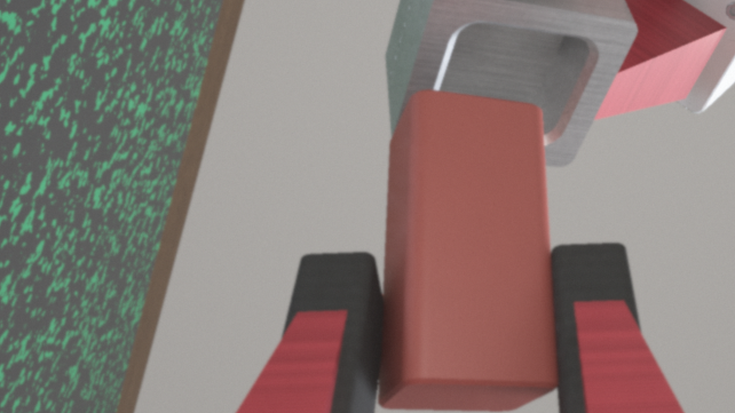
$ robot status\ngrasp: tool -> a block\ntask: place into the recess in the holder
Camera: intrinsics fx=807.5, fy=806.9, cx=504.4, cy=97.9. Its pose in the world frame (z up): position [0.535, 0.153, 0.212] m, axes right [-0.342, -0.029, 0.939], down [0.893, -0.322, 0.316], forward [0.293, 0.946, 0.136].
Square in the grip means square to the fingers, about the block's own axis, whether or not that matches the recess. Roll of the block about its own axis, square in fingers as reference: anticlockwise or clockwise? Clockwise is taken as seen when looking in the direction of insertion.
Clockwise

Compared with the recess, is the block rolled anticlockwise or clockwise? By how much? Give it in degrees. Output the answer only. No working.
1 deg anticlockwise

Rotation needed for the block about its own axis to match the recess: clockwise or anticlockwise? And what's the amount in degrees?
1 deg clockwise

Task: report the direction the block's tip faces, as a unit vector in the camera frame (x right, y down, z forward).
[-0.03, -0.87, 0.49]

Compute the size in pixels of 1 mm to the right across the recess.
5.9

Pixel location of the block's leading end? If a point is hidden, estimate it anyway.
(463, 125)

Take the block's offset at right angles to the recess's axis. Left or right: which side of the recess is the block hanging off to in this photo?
left

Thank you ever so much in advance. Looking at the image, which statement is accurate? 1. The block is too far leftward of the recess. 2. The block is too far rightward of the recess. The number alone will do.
1

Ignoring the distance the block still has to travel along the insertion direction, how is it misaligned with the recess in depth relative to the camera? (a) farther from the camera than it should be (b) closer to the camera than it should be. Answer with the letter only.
a

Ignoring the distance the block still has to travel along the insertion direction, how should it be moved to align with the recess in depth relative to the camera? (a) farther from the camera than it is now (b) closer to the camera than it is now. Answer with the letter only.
b

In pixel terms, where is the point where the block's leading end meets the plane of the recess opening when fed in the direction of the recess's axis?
(460, 104)

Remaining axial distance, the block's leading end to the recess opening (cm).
0.5 cm

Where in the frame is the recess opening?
(510, 88)

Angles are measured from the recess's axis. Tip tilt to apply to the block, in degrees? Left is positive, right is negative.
+9°

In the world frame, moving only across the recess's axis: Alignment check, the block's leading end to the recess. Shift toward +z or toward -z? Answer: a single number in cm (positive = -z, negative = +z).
-0.7

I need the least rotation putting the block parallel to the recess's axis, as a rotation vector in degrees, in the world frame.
[1, -5, -19]

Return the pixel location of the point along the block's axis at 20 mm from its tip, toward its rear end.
(464, 240)

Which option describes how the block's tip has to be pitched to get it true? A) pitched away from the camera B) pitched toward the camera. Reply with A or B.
A

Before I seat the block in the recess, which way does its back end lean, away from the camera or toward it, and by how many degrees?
Away from the camera, by 17 degrees.

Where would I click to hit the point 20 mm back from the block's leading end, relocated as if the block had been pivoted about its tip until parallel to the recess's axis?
(479, 218)

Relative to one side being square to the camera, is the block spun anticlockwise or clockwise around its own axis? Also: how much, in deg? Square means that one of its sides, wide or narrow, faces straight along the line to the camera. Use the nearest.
16 deg clockwise

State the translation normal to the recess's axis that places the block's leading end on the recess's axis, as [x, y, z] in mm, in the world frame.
[-5.6, 0.0, 7.2]

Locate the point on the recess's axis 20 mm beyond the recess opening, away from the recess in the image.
(531, 174)
